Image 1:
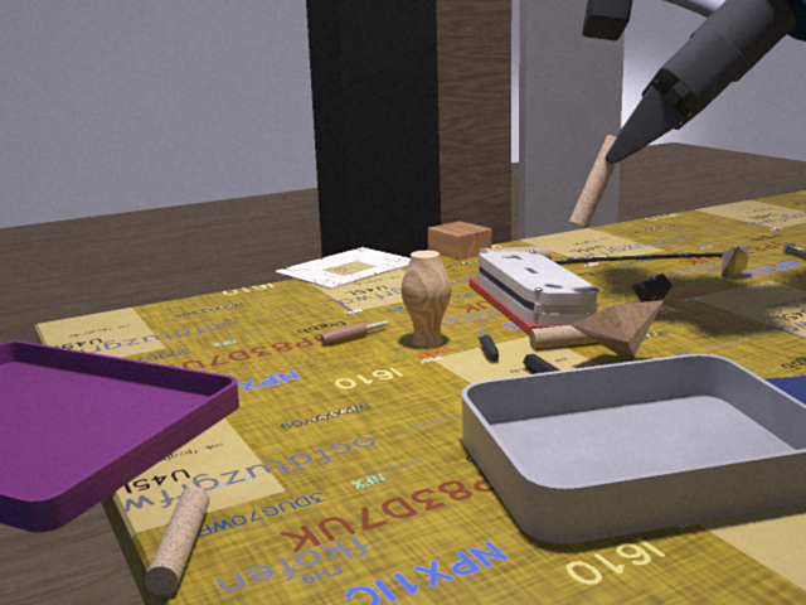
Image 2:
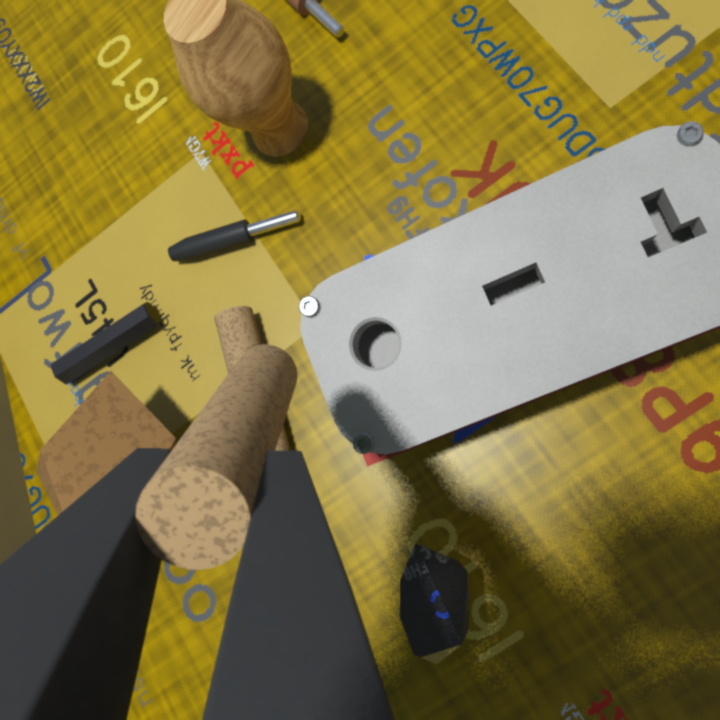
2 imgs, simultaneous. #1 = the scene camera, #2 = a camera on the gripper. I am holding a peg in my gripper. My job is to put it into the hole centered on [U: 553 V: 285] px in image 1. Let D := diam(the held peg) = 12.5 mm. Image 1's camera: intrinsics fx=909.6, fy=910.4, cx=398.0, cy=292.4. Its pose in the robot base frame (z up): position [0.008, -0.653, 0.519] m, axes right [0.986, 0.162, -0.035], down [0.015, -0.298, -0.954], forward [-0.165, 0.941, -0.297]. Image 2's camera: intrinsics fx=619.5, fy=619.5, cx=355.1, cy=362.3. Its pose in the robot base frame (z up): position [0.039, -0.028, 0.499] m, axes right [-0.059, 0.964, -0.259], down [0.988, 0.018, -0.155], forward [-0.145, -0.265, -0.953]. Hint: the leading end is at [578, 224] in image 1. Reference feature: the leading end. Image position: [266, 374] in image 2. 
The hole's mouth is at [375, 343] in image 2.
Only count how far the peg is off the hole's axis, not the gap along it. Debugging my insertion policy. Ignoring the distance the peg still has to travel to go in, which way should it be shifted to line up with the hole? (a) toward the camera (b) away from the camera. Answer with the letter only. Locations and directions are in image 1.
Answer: b
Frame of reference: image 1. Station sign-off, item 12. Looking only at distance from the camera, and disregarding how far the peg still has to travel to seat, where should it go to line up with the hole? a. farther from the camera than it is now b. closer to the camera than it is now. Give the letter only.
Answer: a
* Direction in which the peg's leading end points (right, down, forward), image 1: [-0.39, 0.92, 0.08]
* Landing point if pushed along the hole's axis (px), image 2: [325, 380]
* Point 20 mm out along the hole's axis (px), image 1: [557, 256]
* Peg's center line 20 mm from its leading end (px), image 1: [591, 195]
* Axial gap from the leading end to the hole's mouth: 44.5 mm
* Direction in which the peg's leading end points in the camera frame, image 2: [0.00, -0.25, 0.97]
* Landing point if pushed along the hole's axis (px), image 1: [569, 292]
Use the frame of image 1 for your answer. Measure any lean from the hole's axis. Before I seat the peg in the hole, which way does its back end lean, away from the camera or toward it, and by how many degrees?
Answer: Away from the camera, by 14.1 degrees.
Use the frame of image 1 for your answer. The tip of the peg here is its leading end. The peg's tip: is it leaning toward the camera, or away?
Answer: toward
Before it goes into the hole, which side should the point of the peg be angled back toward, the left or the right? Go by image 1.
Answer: It should be angled back toward the right.
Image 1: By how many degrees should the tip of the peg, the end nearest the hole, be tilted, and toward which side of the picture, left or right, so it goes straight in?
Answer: 16.6° to the right
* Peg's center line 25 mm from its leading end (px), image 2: [245, 416]
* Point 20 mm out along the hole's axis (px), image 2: [359, 336]
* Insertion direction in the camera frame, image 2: [0.22, 0.05, 0.97]
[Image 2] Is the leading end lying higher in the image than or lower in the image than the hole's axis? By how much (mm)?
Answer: 9.6 mm lower
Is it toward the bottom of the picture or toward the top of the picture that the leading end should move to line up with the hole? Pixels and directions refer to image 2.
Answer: Up
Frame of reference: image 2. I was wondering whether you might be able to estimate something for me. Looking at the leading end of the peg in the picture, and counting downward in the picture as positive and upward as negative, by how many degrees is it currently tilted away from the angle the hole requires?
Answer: -17.6°
